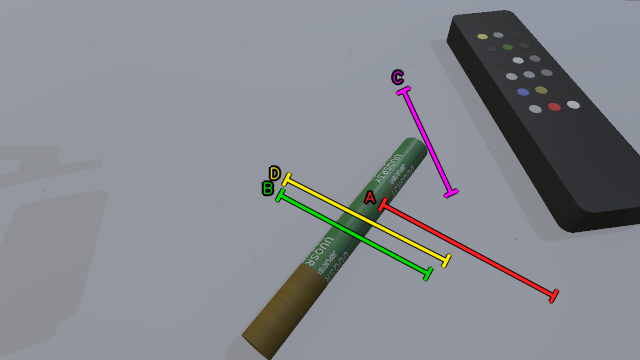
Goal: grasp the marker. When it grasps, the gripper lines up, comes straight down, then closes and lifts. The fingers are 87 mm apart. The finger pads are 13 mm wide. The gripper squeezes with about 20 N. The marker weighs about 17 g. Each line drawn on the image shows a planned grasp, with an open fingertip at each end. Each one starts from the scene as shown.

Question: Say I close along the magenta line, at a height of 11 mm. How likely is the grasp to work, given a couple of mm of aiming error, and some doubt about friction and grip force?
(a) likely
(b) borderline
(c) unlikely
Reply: c

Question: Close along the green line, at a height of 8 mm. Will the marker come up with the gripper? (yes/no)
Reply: yes
